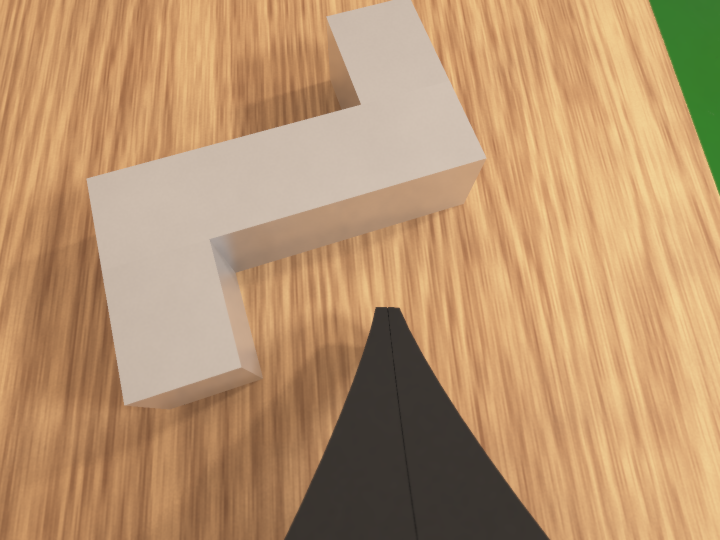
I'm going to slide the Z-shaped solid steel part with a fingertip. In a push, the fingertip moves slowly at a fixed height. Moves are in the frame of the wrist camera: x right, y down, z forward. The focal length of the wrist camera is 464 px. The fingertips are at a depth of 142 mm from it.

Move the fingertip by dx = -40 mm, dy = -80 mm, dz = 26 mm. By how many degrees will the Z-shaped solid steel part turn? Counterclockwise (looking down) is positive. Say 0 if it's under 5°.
35

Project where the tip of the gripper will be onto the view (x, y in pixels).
(272, 95)

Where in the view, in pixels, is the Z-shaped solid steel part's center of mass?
(295, 192)

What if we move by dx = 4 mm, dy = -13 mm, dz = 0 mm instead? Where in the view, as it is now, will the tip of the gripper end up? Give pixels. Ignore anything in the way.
(400, 284)

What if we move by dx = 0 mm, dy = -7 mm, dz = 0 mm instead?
(386, 301)
